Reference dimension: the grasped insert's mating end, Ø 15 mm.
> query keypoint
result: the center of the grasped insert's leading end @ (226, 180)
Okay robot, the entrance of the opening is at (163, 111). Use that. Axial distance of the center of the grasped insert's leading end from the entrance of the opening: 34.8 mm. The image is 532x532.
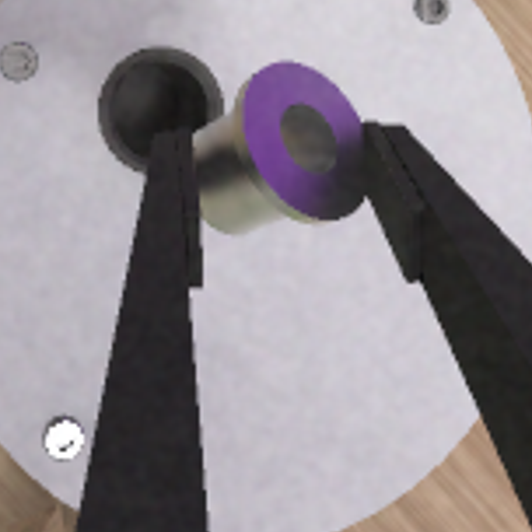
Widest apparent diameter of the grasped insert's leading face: 115 px
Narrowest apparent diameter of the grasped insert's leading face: 82 px
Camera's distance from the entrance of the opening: 17.3 cm
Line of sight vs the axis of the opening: 17.7°
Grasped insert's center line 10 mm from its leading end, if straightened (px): (255, 189)
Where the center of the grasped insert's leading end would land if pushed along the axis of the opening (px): (151, 155)

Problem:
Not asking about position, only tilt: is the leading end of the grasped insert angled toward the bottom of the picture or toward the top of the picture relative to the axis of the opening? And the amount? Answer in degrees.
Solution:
27.2° down

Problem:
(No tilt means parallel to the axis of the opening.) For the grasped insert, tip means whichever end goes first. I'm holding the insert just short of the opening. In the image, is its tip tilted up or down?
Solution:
Down

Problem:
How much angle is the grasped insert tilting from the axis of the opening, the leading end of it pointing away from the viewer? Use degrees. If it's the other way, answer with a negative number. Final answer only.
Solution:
-13.1

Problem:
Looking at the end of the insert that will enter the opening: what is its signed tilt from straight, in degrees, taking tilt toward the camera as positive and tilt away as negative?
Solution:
13.1°

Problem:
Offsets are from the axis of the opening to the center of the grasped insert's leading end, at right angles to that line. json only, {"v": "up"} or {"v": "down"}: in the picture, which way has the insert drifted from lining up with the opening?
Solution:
{"v": "down"}
